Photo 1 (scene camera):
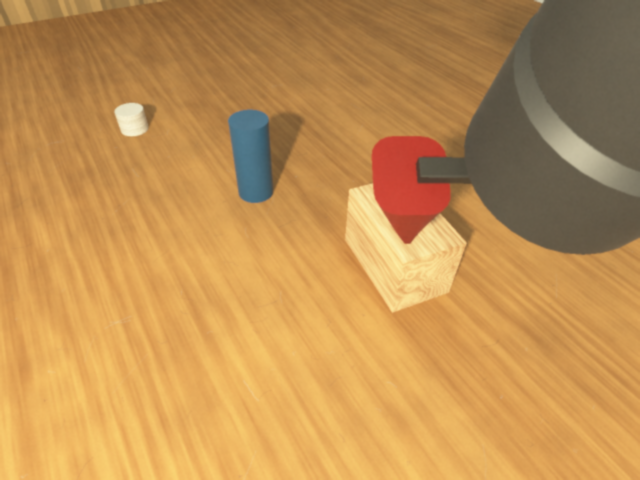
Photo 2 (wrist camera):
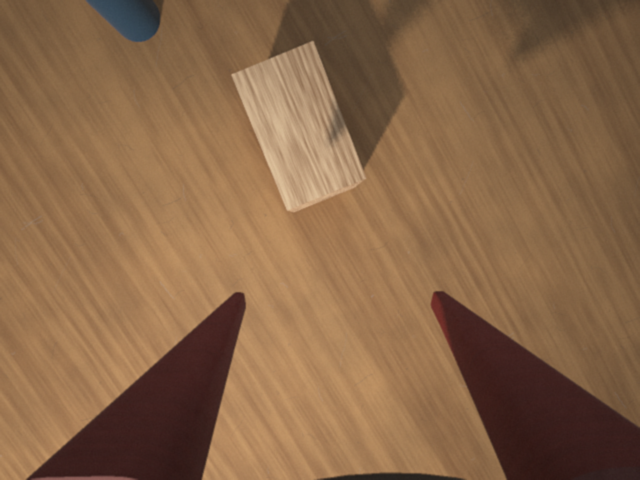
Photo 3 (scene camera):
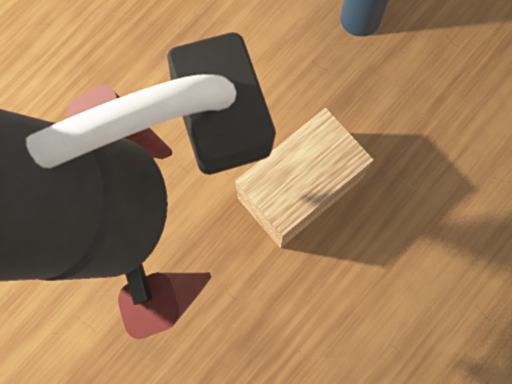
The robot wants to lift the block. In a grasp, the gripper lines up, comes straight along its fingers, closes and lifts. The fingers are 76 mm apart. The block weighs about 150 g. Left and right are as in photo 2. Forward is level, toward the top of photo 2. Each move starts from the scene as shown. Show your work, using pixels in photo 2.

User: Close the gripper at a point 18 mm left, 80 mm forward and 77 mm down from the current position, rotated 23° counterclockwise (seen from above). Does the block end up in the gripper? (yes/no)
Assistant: Open fingertips: (248, 168) and (356, 121)
Their height above the table: 42 mm
Way in: clear.
The fingers overlap it by 18 mm from their tips.
Width at the pads: 51 mm
Once gripped, the pads press on it head-on.
Weight: about 150 g
Center of mass: (301, 139)
The pads can hold that.
Answer: yes

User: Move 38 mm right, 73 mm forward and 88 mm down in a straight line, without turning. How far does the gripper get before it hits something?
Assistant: Path of the gripper's tip: (339, 299) to (383, 159)
Height above the table: 120 mm to 32 mm
After 85 mm, a finger hits the block at (308, 193).
Answer: About 85 mm

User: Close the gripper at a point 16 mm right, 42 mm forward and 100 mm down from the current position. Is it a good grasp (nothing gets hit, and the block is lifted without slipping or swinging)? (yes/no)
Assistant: Open fingertips: (297, 206) and (401, 205)
Their height above the table: 19 mm
Way in: a finger hits the block at (291, 210).
Answer: no

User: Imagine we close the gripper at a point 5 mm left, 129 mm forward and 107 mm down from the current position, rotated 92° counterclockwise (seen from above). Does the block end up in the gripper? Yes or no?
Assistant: Open fingertips: (318, 32) and (323, 139)
Their height above the table: 13 mm
Way in: a finger hits the block at (344, 128).
Answer: No

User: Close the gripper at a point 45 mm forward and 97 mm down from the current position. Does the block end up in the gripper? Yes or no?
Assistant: Open fingertips: (275, 201) and (380, 200)
Their height above the table: 23 mm
Way in: clear.
The fingers overlap it by 27 mm from their tips.
They meet a corner or a slope.
That's too steep for friction to hold.
Answer: No

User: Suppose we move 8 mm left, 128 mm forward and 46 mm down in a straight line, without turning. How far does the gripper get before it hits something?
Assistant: Path of the gripper's tip: (339, 299) to (317, 37)
Height above the table: 120 mm to 73 mm
Nothing is in the way.
Answer: All the way

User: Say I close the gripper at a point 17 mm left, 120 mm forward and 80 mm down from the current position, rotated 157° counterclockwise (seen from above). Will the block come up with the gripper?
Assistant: Open fingertips: (247, 58) and (356, 107)
Their height above the table: 40 mm
Way in: clear.
The fingers overlap it by 21 mm from their tips.
They meet a corner or a slope.
That's too steep for friction to hold.
Answer: No.

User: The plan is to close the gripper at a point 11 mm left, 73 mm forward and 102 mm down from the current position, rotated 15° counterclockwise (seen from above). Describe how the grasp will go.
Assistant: Open fingertips: (262, 177) and (362, 149)
Their height above the table: 17 mm
Way in: clear.
The fingers overlap it by 46 mm from their tips.
Width at the pads: 54 mm
Once gripped, the pads press on it head-on.
Weight: about 150 g
Center of mass: (301, 139)
The pads can hold that.
Answer: It's held firmly, and lifts cleanly.
